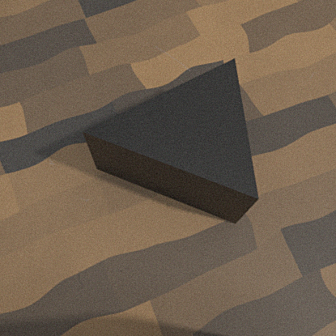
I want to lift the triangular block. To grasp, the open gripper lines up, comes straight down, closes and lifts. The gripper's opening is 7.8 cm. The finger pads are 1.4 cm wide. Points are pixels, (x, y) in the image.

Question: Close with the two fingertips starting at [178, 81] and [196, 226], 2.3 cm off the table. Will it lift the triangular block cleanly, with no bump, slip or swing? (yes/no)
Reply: yes
